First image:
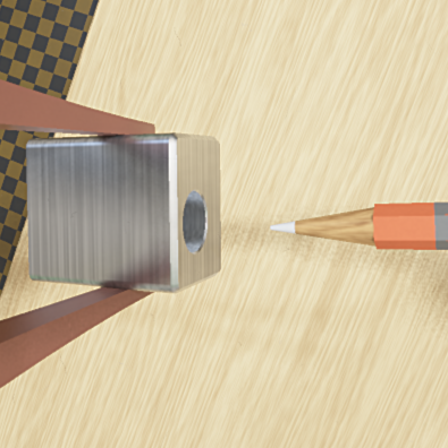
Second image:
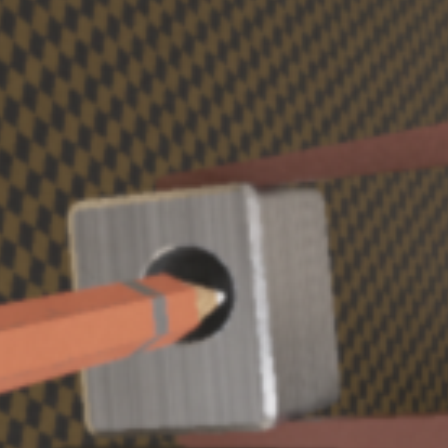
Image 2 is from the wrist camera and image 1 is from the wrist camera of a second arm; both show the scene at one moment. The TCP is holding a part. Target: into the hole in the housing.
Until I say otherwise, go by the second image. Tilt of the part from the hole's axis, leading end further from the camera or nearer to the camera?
nearer
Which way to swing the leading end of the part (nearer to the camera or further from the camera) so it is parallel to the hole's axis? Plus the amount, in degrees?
further, 3°
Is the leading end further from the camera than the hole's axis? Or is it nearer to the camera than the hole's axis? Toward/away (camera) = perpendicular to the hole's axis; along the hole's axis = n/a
nearer
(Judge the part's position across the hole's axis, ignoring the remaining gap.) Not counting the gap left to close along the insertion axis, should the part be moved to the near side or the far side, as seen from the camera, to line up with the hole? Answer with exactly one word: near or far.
far
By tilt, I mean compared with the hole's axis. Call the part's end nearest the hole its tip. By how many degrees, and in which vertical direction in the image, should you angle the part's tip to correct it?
2° down
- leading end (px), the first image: (271, 227)
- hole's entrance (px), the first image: (195, 221)
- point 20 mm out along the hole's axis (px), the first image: (280, 224)
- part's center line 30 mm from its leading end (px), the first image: (435, 226)
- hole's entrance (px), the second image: (186, 294)
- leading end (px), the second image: (220, 296)
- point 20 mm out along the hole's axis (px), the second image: (140, 299)
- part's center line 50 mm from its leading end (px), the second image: (69, 332)
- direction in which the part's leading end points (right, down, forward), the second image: [0.52, -0.10, 0.85]
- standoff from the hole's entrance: 21 mm
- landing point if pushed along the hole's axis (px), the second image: (264, 290)
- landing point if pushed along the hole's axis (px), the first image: (174, 224)
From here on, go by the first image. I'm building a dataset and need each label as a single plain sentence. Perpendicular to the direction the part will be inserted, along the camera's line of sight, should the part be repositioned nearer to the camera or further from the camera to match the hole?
It should be repositioned further from the camera.
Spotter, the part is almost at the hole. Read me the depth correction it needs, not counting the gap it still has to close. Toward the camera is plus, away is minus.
-12 mm
